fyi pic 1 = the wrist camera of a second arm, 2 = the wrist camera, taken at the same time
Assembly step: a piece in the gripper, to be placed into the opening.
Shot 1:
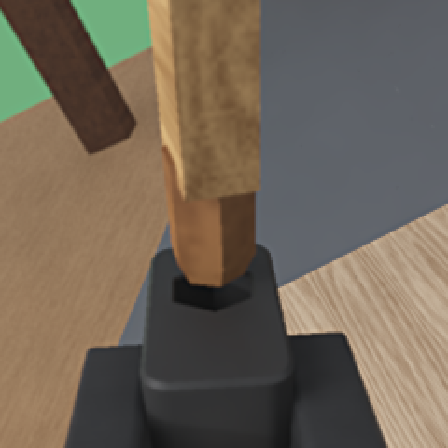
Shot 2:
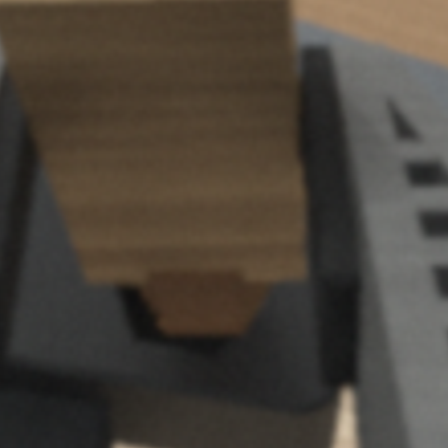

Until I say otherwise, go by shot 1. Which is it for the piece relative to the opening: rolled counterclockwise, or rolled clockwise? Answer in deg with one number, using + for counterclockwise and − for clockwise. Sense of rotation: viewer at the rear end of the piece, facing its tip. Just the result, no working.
11
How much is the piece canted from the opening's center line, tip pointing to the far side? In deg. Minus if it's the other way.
2
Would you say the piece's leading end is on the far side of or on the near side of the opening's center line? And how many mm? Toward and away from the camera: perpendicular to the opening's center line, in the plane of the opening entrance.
Far side, 1.8 mm
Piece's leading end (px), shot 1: (213, 270)
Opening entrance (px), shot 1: (213, 286)
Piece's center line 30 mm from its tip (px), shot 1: (202, 65)
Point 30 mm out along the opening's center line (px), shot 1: (201, 82)
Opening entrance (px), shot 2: (189, 282)
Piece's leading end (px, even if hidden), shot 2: (207, 282)
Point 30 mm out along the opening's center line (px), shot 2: (178, 169)
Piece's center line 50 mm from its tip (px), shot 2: (164, 63)
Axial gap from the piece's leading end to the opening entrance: 1.9 mm
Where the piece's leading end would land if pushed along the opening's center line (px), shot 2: (208, 288)
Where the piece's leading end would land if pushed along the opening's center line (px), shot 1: (214, 281)
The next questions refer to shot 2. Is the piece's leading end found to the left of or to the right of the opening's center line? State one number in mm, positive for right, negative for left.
1.7
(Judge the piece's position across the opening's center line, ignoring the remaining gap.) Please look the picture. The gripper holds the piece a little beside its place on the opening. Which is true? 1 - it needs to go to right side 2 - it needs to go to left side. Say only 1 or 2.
2
